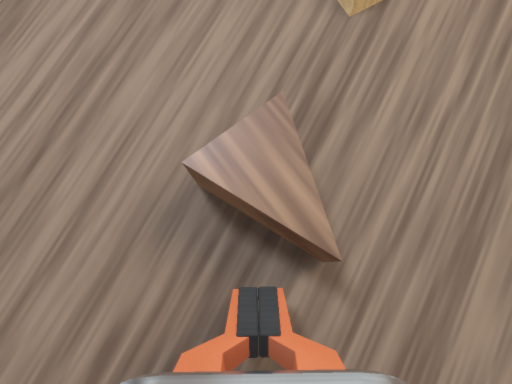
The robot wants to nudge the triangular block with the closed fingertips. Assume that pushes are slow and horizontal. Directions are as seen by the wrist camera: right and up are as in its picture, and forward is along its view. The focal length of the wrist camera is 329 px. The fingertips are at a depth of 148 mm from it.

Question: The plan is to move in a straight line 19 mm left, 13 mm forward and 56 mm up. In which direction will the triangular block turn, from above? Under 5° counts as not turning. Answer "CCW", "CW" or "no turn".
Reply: CW

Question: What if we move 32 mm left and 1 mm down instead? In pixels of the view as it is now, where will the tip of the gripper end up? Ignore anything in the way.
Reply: [188, 299]
